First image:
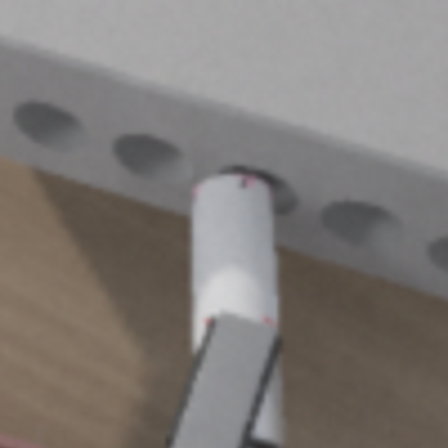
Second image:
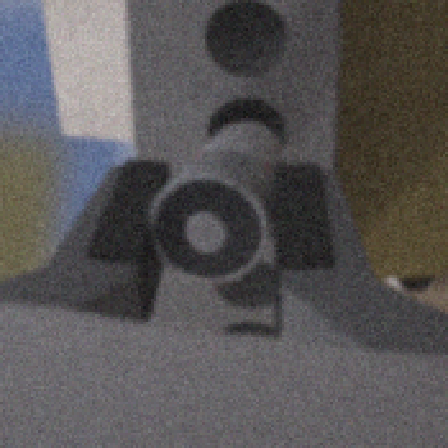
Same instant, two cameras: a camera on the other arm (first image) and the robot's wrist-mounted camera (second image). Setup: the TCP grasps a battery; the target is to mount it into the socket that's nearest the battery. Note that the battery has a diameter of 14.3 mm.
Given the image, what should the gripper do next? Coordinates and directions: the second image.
Swing the battery's rear end 5° right and 18° farther from the camera, pivoting on its tip. Shift the battery 4.1 mm closer to the camera. Then push it straight in.

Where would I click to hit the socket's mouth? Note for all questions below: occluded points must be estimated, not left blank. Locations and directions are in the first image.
(256, 191)

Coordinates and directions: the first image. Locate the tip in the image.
(231, 194)

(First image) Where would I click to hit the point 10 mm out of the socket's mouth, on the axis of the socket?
(239, 237)

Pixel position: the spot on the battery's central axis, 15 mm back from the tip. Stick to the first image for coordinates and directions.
(233, 266)

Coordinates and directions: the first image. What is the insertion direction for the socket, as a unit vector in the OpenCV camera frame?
[0.35, -0.86, 0.37]

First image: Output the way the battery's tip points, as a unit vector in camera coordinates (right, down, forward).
[0.03, -0.89, 0.45]

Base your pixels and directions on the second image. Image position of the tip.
(246, 156)

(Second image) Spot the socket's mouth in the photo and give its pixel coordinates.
(247, 133)

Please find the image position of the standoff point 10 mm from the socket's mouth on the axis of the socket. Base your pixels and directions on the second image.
(245, 157)

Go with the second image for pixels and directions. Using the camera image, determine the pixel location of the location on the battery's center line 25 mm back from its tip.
(231, 184)

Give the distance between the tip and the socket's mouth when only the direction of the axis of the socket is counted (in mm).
2.2

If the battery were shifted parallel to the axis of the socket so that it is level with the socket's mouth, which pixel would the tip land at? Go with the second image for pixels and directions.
(246, 151)

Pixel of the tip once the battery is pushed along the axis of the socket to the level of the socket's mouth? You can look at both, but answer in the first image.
(234, 184)

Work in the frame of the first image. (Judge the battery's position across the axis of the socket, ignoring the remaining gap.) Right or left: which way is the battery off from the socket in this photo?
It's off to the left.

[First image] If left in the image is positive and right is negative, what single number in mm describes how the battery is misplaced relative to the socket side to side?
+4.1 mm

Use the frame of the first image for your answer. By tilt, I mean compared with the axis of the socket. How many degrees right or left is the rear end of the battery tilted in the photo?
18° right.

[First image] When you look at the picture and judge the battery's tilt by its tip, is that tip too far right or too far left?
The tip is too far left.
